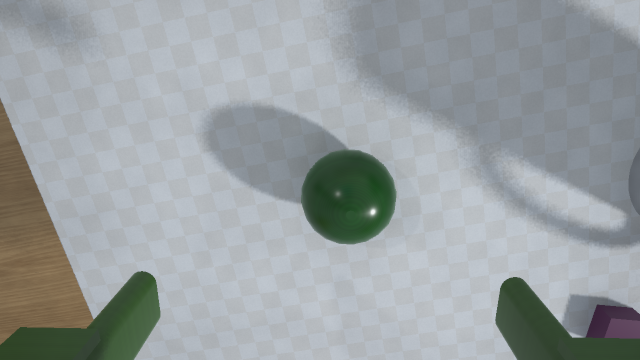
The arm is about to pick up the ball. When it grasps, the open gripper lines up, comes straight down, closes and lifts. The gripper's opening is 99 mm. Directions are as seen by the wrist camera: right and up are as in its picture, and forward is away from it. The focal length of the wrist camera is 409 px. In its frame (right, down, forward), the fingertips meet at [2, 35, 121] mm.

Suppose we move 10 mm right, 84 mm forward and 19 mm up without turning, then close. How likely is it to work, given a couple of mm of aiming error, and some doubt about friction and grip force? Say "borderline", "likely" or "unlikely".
borderline

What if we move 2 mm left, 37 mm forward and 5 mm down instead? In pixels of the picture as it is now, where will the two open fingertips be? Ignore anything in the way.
[191, 281] and [449, 285]

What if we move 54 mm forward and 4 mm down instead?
[209, 269] and [441, 273]

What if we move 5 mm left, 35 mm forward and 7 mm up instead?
[182, 252] and [443, 256]
